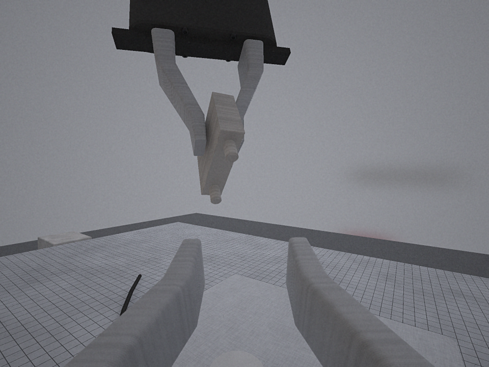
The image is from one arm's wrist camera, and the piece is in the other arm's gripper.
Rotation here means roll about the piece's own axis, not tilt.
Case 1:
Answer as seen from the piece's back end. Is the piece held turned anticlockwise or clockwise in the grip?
Anticlockwise
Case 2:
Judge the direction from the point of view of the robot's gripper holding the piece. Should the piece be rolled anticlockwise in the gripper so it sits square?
No
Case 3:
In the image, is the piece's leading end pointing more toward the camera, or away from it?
Toward
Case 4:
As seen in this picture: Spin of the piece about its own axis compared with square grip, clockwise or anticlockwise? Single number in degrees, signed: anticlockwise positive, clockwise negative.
-8
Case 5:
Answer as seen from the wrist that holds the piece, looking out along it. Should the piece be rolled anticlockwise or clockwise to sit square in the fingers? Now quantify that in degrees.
8 deg clockwise
